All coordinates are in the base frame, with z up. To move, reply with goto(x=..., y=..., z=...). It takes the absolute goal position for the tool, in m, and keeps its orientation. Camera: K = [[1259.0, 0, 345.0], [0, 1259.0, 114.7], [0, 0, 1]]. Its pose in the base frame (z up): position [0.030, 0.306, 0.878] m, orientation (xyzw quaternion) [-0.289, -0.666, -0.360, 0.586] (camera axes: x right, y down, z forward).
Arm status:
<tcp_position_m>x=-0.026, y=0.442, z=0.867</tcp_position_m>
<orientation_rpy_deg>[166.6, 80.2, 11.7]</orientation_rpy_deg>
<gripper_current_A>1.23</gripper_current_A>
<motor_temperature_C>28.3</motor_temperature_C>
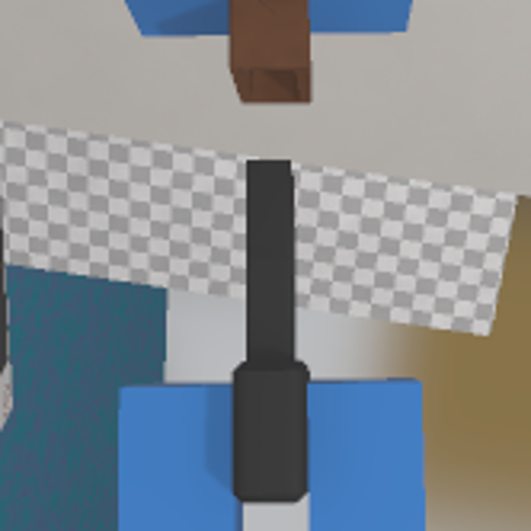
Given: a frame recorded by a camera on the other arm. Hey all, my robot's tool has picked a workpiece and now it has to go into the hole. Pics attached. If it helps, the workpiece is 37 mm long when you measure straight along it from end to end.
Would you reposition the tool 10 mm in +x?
goto(x=-0.016, y=0.442, z=0.867)
